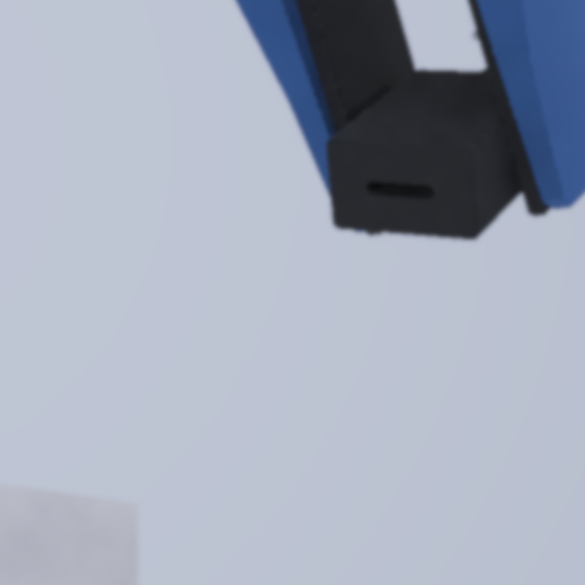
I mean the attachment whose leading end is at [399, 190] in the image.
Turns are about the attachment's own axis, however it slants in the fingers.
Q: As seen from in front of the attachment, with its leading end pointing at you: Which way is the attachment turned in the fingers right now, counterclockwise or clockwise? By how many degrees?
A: clockwise, 12 degrees
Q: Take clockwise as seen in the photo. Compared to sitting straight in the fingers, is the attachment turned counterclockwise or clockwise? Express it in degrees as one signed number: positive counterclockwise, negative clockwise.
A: -12
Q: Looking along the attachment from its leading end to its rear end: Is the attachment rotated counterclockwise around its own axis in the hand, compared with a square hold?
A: no
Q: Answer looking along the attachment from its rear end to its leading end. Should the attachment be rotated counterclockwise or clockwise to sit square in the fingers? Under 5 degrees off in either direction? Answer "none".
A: clockwise
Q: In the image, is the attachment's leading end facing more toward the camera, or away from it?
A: toward
